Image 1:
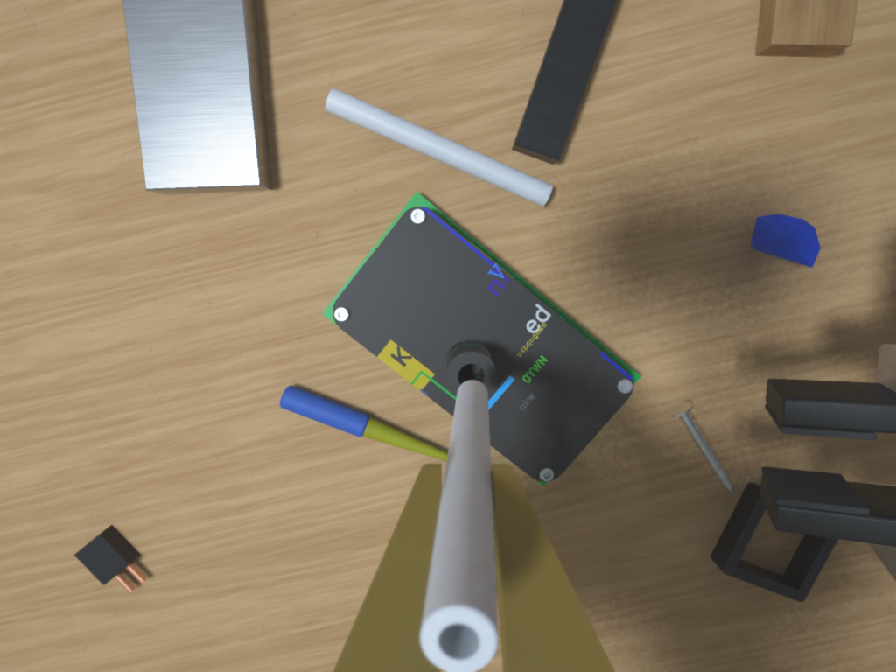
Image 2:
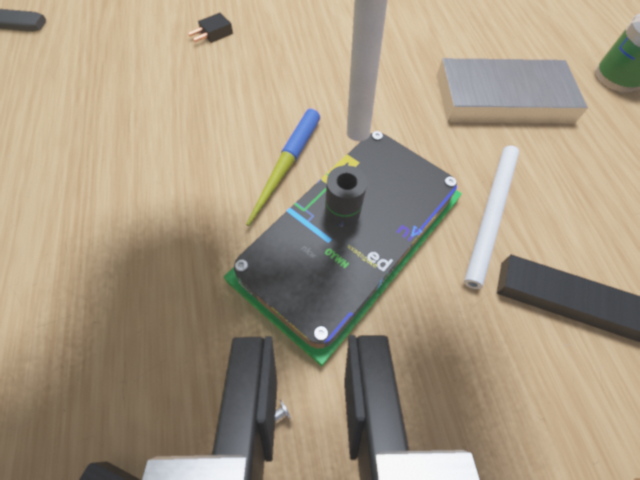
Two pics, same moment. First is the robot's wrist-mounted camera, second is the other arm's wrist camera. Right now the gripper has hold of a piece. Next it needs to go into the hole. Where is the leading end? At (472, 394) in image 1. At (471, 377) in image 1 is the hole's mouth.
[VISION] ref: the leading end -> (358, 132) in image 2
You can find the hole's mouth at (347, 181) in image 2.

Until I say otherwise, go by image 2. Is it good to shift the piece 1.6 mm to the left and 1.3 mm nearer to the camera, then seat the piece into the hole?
No. Swing the piece's tail end 3° to the right and 3° nearer to the camera, pivoting on its leading end. Then make that move, and push it straight in.
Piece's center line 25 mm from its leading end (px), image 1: (470, 423)
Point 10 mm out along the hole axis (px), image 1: (472, 383)
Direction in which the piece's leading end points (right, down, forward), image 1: [0.06, -0.19, 0.98]
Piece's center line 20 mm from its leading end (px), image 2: (362, 90)
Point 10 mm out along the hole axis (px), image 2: (348, 167)
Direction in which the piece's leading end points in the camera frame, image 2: [0.01, 0.52, 0.85]
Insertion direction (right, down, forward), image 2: [-0.03, 0.46, 0.89]
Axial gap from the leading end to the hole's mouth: 31.2 mm
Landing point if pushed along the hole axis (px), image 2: (350, 179)
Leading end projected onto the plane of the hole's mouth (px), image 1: (468, 372)

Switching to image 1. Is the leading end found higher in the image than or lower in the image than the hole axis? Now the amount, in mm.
1.8 mm higher

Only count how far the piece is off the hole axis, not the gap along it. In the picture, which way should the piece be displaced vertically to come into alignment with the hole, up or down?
Down

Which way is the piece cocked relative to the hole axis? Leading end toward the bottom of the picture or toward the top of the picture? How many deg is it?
2° up

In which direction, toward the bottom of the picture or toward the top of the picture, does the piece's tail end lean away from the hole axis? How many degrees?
2° down
